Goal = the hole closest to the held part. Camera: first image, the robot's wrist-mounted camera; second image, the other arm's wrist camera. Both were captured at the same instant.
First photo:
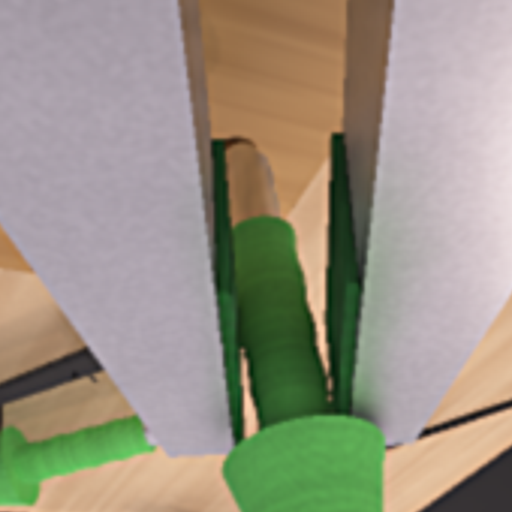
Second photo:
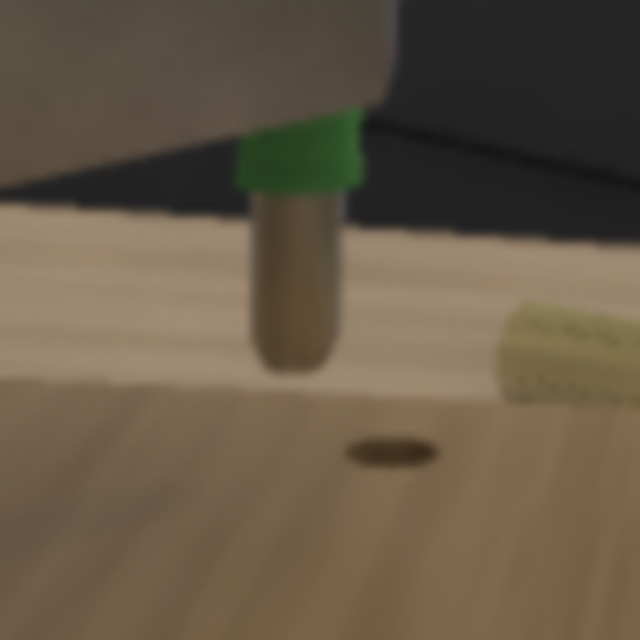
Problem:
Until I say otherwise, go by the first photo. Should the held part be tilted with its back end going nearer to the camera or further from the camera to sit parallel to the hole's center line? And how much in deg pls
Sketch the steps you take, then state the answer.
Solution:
Leading end at (241, 155)
30 mm back along its center line: (284, 364)
If it were straight, that would be at (278, 368)
The difference has a component of 3.1 px nearer to the camera
At about 4.81 px/mm, that's 3.1 / 4.81 = 0.6 mm
Its back end leans asin(0.6 / 30) = 1° that way, so its leading end points further from the camera
Answer: Further, 1°
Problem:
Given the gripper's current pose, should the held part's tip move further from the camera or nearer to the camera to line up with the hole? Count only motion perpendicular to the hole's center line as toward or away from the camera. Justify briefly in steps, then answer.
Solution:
The first photo: leading end at (241, 155), hole at (233, 155)
The second photo: leading end at (294, 366), hole at (392, 452)
Let g be the gap along the axis, d the offset away from the first photo's camera, and s the offset to the right in the first photo
s ≈ 0.9 mm
In the first photo it looks 0.2 mm out along the axis: 0.74 g + 0.67 d = 0.2
In the second photo it looks -7.1 mm across the axis (right is positive): 0.92 d - 0.39 s = -7.1
Solving: g = 6.9 mm, d = -7.3 mm
Answer: Further
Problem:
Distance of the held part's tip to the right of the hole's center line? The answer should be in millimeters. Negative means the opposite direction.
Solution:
0.9
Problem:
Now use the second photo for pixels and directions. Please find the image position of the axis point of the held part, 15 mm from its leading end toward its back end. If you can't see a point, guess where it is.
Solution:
(299, 153)
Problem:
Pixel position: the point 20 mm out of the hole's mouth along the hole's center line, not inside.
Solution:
(408, 175)
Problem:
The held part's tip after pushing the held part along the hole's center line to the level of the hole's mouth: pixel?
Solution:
(288, 462)
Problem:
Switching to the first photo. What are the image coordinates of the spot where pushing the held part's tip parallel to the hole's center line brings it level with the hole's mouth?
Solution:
(233, 112)
